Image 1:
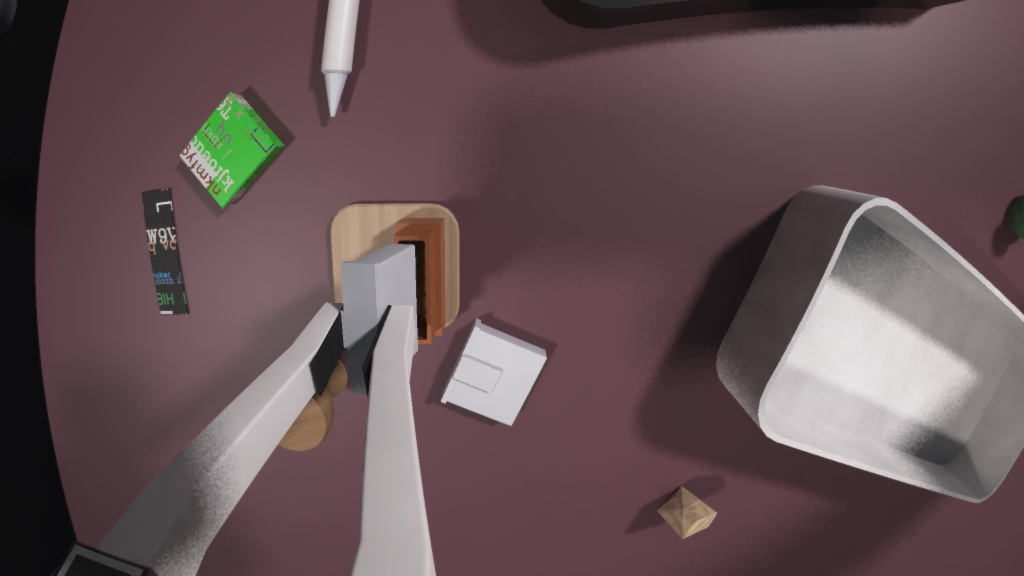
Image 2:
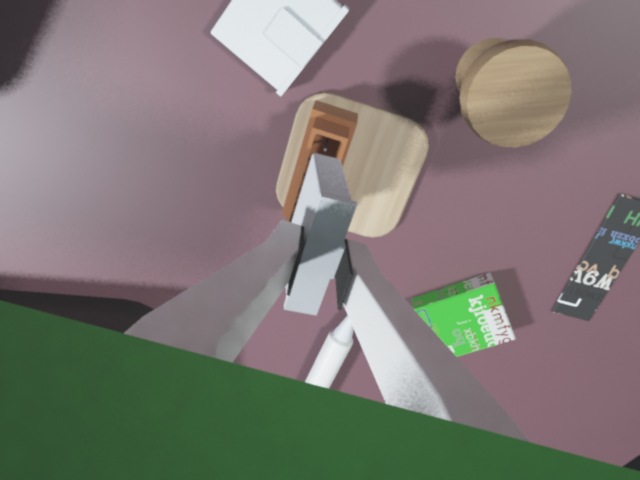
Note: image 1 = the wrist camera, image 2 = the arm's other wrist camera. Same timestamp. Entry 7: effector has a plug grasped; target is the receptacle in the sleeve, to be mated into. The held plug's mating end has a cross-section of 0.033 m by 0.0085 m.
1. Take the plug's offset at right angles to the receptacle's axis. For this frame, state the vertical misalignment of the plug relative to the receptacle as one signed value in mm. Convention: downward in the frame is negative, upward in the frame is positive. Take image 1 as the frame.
+1.3 mm
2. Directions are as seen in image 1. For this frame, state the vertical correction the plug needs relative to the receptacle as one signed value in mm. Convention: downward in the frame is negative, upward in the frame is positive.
-1.3 mm
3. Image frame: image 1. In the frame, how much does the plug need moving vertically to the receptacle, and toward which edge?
1.3 mm, toward the bottom edge
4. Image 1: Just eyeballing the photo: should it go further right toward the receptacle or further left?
It should go further right.
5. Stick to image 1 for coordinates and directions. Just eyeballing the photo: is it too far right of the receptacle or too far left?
It's too far left.
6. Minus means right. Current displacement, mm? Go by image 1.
0.6 mm
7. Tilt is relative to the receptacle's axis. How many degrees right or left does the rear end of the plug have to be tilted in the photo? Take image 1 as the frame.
9.7° right.
